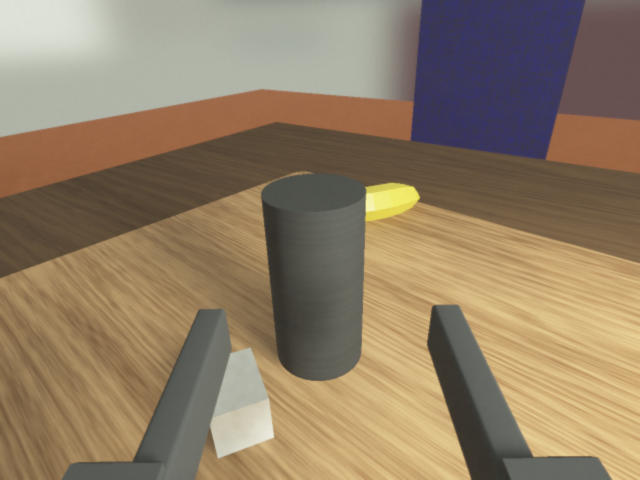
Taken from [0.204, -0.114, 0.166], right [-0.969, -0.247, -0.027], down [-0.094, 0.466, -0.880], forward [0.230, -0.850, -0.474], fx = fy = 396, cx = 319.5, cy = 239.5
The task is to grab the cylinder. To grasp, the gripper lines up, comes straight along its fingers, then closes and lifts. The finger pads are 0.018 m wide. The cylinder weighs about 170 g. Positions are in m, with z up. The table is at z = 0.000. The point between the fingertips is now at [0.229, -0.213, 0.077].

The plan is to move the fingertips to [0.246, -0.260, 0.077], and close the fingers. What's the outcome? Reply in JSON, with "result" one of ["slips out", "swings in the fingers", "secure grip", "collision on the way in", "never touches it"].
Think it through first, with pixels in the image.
Open fingertips: [241, 256] and [392, 253]
Their height above the table: 0.077 m
Way in: clear.
The fingers overlap it by 0.002 m from their tips.
They meet a corner or a slope.
That's too steep for friction to hold.
Answer: {"result": "slips out"}
